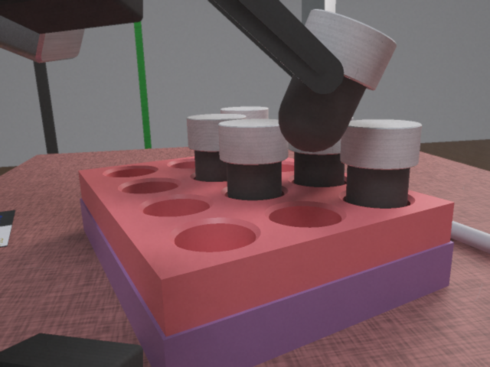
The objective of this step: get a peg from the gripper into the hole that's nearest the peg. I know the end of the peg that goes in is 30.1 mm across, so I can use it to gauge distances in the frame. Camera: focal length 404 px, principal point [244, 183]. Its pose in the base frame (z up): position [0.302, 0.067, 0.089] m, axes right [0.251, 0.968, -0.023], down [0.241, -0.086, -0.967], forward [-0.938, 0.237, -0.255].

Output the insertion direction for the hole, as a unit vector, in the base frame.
[0.00, 0.00, -1.00]

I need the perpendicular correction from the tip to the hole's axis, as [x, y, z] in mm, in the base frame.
[0.5, 3.1, 0.0]

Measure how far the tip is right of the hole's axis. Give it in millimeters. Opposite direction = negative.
-3.1

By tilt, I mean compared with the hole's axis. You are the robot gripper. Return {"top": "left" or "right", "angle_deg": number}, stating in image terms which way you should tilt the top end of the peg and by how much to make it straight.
{"top": "left", "angle_deg": 23.5}

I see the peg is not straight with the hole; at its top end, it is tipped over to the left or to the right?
It is tipped to the right.
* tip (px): [298, 148]
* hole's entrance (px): [304, 213]
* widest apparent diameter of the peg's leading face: 14 px
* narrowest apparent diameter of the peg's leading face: 2 px
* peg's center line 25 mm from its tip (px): [323, 94]
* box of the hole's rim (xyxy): [268, 202, 341, 225]
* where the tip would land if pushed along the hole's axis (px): [298, 213]
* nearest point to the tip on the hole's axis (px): [305, 148]
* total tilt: 23.5°
